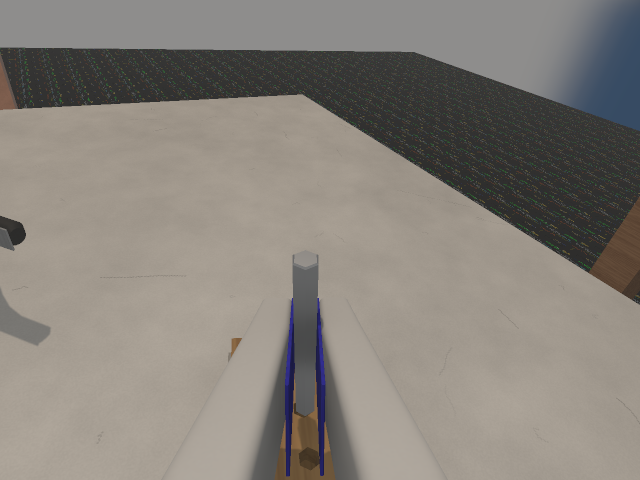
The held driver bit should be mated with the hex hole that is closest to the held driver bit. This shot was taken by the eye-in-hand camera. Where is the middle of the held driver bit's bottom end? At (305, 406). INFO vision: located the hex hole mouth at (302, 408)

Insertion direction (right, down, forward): [-0.12, 0.81, 0.58]
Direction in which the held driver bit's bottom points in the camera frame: [-0.02, 0.78, 0.62]
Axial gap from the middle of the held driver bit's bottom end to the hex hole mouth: 7 mm
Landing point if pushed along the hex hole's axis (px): (303, 418)
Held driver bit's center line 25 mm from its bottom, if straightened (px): (313, 360)

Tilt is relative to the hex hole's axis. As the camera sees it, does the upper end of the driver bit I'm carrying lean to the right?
No

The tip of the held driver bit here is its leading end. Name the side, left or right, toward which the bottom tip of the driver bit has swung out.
right

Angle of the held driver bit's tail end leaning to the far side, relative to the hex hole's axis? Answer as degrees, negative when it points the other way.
-4

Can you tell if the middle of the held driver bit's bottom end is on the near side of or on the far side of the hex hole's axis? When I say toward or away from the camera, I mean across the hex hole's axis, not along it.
Near side

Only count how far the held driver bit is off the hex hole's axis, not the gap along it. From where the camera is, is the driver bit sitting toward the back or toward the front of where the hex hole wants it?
front

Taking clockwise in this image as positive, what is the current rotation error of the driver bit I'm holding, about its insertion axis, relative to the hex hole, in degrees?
+7°

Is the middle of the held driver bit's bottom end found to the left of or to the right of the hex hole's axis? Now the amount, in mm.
Right, 1 mm

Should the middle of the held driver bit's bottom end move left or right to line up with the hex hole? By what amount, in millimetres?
Left, 1 mm
